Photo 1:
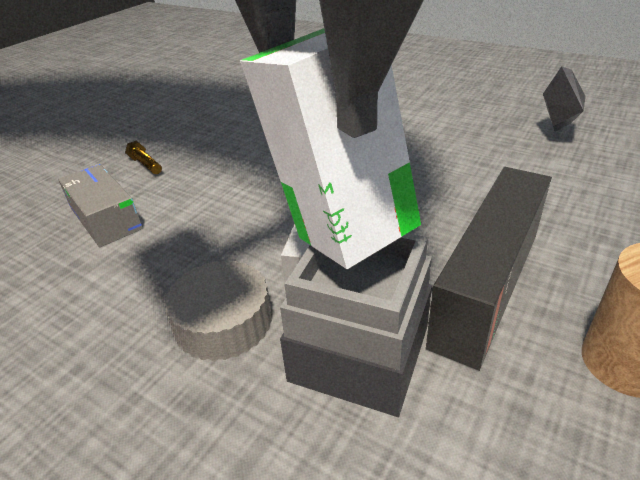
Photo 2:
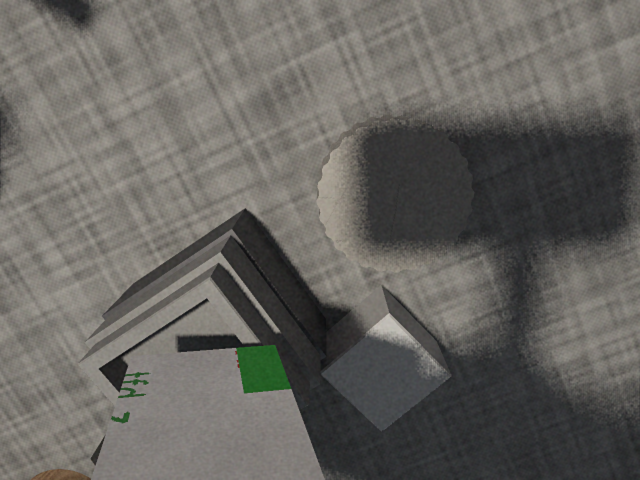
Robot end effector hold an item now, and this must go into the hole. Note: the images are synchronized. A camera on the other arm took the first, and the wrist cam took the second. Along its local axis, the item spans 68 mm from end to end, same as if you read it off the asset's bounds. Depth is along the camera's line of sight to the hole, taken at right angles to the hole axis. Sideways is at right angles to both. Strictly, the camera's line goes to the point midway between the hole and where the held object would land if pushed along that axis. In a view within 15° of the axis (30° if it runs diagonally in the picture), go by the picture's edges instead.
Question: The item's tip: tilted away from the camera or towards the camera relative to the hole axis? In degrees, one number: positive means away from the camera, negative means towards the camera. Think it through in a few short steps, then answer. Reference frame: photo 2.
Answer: Tip at (207, 415)
20 mm back along its center line: (209, 462)
If it were straight, that would be at (187, 472)
The difference has a component of 14.6 px towards the camera
At about 4.14 px/mm, that's 14.6 / 4.14 = 3.5 mm
Its back end leans asin(3.5 / 20) = 10° that way, so its tip points away from the camera
Answer: 10

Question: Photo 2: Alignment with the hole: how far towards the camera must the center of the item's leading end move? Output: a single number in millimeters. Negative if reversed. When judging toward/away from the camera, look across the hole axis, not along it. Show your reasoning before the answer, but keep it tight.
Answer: Photo 2: tip at (207, 415), hole at (193, 385)
Photo 1: tip at (358, 232), hole at (359, 258)
Let g be the gap along the axis, d the offset away from photo 2's camera, and s the offset to the right in photo 2
s ≈ 5.8 mm
In photo 2 it looks 5.1 mm out along the axis: 0.55 g + 0.83 d - 0.03 s = 5.1
In photo 1 it looks 9.8 mm out along the axis: 0.76 g + 0.17 d + 0.63 s = 9.8
Solving: g = 7.8 mm, d = 1.2 mm
Answer: 1.2

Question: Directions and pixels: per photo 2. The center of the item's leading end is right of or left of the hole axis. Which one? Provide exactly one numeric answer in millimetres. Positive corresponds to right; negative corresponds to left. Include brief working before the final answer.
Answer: Tip at (207, 415), hole at (193, 385)
Gap along the axis ≈ 7.9 mm
Pushed straight in, it lands at (214, 396)
Its miss has a component of 23.1 px right
Scale that way ≈ 3.99 px/mm
Offset = 23.1 / 3.99 = 5.8 mm
Answer: 5.8

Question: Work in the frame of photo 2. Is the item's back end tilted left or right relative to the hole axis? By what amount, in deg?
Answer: 9° right

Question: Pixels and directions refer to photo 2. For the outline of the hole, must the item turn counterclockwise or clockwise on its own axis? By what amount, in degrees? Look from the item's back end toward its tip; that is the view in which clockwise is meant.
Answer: 35° counterclockwise
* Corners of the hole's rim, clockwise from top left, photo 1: (332, 223), (415, 240), (391, 300), (298, 278)
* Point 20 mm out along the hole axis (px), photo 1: (359, 214)
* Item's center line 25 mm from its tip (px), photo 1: (342, 171)
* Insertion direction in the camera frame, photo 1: [0.05, 0.78, 0.62]
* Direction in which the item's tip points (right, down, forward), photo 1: [0.26, 0.83, 0.50]
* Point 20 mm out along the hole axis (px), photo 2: (172, 434)
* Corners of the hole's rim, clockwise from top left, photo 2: (98, 368), (206, 298), (288, 401), (182, 464)
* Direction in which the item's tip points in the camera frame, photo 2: [-0.21, -0.17, 0.96]
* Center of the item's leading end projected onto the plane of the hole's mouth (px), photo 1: (358, 248)

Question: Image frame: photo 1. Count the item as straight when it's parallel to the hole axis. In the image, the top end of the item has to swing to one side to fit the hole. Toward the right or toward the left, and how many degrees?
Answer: Toward the right, 12°

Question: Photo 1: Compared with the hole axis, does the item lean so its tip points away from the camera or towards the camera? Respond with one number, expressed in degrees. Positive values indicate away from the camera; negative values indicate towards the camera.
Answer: -7

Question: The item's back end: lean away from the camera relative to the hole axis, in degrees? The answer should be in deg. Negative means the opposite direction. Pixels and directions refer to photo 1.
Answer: 7
